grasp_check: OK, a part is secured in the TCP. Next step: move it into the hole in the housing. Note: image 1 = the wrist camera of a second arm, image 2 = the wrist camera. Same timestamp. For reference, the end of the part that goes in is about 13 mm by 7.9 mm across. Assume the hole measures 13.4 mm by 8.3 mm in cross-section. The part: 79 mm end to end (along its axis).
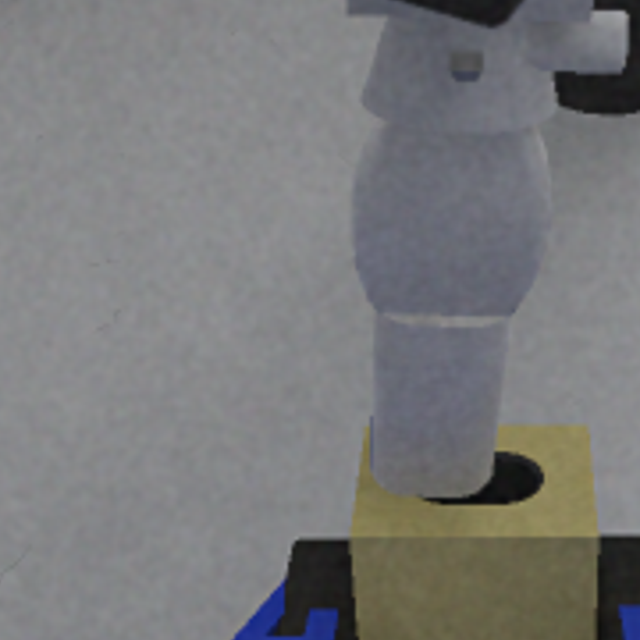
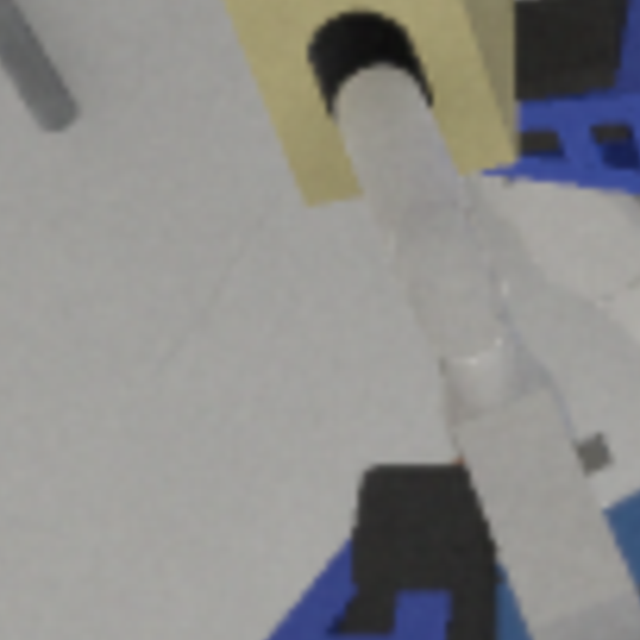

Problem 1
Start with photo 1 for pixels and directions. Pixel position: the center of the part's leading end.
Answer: [430, 468]
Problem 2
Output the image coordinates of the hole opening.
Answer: [475, 477]
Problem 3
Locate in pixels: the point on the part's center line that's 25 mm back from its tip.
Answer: [444, 299]
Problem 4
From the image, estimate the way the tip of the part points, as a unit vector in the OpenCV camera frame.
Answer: [-0.04, 0.69, 0.72]
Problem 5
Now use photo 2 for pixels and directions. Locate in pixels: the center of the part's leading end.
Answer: [387, 127]
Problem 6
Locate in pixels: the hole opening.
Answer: [370, 77]
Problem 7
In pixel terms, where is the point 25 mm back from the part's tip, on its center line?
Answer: [445, 269]
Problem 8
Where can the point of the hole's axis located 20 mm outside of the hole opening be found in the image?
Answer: [360, 221]
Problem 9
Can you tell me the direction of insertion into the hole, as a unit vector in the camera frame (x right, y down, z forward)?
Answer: [0.03, -0.59, 0.80]
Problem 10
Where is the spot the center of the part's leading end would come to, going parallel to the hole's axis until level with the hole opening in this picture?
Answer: [388, 118]
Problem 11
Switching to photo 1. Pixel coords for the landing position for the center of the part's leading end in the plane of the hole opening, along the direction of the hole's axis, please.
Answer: [431, 479]
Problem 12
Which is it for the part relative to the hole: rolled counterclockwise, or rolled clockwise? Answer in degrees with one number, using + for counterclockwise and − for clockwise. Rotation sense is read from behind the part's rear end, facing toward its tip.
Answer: 3.2
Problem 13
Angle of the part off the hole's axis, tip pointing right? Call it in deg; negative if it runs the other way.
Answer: -4.6
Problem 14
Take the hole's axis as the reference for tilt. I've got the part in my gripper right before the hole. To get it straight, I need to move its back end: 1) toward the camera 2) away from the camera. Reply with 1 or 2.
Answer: 2
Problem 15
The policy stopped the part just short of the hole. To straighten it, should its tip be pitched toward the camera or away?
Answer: Its tip should be pitched toward the camera.
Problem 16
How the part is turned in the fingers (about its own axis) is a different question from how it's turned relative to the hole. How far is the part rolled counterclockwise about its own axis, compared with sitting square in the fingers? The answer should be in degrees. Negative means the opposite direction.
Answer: 18.3
